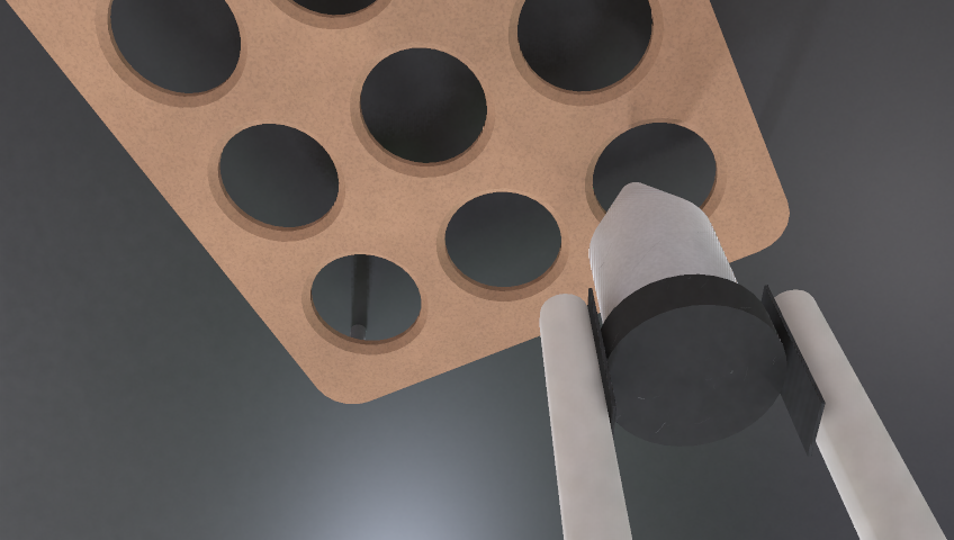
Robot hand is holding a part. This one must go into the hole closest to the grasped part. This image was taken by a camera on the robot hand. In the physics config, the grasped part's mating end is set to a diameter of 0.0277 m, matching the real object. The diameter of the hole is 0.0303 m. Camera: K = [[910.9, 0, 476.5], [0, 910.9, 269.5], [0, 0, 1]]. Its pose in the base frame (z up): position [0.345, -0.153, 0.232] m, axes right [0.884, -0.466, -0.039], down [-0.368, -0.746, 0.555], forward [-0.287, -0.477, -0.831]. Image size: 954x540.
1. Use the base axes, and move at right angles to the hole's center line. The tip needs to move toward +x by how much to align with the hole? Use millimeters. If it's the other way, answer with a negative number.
6
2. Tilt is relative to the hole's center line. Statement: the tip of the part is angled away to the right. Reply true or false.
false
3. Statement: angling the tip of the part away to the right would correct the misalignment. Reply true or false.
true
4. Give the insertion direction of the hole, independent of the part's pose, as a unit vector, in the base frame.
[0.00, 0.00, -1.00]
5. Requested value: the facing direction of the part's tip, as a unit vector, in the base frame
[-0.05, 0.02, -1.00]
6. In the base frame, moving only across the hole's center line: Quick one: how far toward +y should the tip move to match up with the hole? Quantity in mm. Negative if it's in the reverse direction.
-1
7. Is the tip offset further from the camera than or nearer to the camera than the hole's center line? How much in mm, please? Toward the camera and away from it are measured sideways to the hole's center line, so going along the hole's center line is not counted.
0 mm
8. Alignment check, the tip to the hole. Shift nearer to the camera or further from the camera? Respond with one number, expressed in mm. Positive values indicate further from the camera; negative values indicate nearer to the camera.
0
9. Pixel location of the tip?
(634, 194)
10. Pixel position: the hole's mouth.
(655, 183)
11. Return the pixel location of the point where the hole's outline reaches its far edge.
(667, 233)
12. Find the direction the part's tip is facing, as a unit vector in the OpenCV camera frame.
[-0.01, -0.55, 0.83]
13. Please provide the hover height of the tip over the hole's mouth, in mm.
3 mm
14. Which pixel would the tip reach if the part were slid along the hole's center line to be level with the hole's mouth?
(633, 189)
